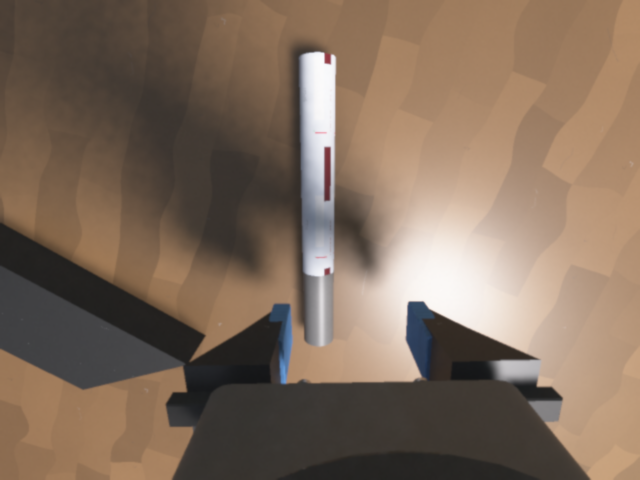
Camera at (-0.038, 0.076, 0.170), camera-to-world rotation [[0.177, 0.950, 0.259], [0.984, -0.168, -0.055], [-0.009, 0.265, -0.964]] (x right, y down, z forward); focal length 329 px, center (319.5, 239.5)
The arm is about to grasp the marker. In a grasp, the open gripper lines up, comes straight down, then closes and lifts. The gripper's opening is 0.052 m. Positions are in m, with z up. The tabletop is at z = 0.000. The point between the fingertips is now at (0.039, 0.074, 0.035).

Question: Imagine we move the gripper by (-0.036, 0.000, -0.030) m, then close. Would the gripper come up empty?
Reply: No
